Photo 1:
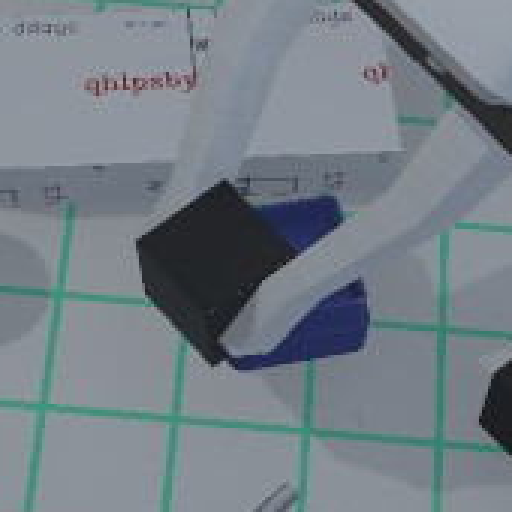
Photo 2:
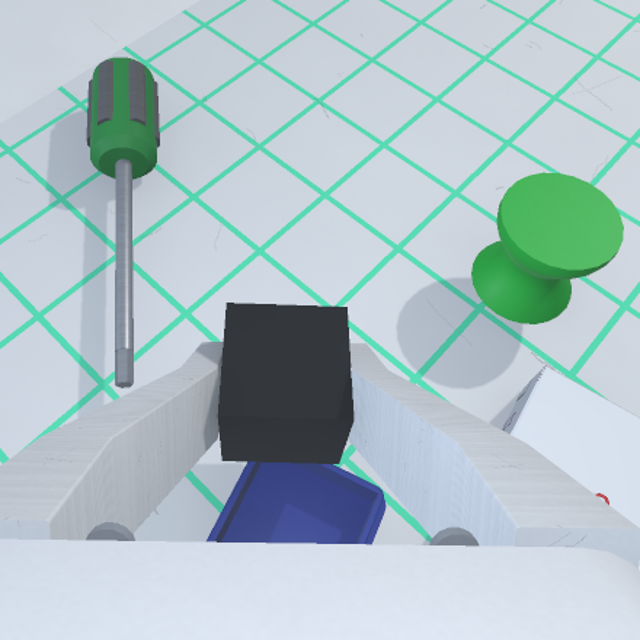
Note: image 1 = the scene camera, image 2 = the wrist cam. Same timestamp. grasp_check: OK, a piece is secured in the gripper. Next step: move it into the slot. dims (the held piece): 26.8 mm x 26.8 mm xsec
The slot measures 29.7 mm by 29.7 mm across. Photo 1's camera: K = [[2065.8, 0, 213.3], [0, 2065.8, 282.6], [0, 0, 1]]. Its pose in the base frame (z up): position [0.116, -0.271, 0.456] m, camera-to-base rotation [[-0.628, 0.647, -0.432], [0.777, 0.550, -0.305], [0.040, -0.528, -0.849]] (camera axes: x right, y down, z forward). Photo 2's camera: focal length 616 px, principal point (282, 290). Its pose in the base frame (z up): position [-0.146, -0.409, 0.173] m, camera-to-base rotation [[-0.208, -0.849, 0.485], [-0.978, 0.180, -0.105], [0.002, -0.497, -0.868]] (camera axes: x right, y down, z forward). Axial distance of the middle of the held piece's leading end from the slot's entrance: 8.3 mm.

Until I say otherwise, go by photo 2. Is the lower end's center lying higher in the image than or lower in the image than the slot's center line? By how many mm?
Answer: Higher, 24.9 mm

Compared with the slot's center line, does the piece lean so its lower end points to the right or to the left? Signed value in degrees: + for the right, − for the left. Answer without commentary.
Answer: -2.5

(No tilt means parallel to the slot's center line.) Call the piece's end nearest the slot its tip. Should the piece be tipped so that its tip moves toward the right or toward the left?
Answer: Its tip should move toward the right.

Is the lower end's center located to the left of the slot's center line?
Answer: Yes

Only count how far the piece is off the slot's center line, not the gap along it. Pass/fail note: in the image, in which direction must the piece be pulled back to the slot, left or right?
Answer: Right

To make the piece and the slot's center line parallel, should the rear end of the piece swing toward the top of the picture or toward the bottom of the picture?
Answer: Down

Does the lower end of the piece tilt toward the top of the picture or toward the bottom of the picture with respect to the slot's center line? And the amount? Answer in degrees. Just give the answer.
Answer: Down, 5.6°

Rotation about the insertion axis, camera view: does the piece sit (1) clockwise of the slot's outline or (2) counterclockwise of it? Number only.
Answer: 2

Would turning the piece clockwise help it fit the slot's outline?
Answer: Yes.
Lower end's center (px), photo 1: (221, 299)
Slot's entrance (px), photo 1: (289, 256)
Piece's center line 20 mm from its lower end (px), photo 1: (216, 257)
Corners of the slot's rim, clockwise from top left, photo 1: (218, 217), (332, 198), (361, 296), (244, 316)
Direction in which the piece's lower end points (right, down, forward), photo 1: [0.06, 0.50, 0.86]
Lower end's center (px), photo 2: (281, 408)
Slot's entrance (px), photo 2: (295, 523)
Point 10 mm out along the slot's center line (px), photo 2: (296, 515)
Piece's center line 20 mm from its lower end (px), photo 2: (285, 369)
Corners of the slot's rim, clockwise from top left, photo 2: (267, 438), (378, 493), (327, 620), (208, 554)
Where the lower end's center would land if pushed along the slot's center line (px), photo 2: (281, 419)
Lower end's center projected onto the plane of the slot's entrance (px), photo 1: (220, 317)

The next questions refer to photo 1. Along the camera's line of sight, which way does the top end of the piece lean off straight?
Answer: Toward the camera

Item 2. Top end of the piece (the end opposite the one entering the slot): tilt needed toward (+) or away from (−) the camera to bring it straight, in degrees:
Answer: -2.2°
